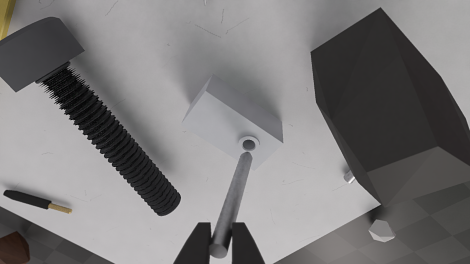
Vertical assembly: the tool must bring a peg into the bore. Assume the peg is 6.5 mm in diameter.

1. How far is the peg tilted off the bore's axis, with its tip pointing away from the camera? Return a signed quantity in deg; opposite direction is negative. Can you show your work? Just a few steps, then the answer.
If it were straight, the peg would be seen about 38° from end-on
It's seen about 31° from end-on
Its tail end leans 38 - 31 = 7° nearer to the camera, so its tip points further from the camera
Answer: 7
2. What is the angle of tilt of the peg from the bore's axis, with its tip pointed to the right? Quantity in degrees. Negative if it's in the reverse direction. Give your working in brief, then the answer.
Tip at (247, 154)
50 mm back along its center line: (227, 220)
If it were straight, that would be at (238, 235)
The difference has a component of 12.8 px to the left
At about 2.66 px/mm, that's 12.8 / 2.66 = 4.8 mm
Its tail end leans asin(4.8 / 50) = 6° that way, so its tip points to the right
Answer: 6
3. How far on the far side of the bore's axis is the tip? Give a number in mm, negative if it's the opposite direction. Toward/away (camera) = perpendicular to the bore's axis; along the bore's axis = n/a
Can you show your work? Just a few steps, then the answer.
Tip at (247, 154), bore at (248, 145)
Gap along the axis ≈ 5.1 mm
Pushed straight in, it lands at (248, 148)
Its miss has a component of 3.4 px further from the camera
Scale that way ≈ 1.5 px/mm
Offset = 3.4 / 1.5 = 2.3 mm
Answer: 2.3
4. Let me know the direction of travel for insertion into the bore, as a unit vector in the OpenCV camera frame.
[0.10, -0.56, 0.83]
